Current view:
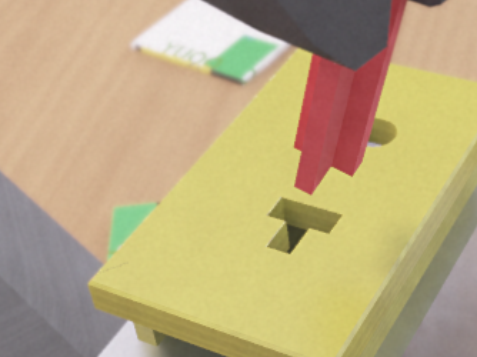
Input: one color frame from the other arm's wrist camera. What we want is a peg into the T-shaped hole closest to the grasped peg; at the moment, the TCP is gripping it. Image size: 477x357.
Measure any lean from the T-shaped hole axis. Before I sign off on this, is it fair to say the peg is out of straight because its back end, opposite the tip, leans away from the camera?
No
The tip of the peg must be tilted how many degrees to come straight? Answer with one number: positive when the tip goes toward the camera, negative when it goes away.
+13°
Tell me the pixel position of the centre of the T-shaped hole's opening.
[295, 227]
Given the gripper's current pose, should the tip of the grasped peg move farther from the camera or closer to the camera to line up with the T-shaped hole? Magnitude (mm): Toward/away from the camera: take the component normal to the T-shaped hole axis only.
3.8 mm farther
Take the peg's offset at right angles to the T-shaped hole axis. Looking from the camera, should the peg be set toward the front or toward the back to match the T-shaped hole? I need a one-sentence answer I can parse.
It should be set toward the back.
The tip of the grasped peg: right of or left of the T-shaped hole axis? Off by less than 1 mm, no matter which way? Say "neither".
right
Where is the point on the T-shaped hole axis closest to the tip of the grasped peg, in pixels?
[285, 153]
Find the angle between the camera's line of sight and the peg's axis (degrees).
39
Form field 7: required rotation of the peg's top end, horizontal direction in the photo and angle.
Left, 12°
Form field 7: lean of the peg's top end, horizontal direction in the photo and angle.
Right, 12°
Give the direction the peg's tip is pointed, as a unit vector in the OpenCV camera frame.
[-0.13, 0.62, 0.77]
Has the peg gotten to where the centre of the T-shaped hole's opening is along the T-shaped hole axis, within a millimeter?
no
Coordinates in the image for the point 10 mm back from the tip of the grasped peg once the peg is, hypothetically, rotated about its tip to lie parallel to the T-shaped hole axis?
[309, 99]
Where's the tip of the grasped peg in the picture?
[317, 170]
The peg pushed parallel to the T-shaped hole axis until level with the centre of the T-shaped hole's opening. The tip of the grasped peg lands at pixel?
[326, 244]
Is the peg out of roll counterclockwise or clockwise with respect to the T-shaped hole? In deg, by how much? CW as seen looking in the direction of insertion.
1° counterclockwise
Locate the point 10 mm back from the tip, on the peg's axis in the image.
[331, 112]
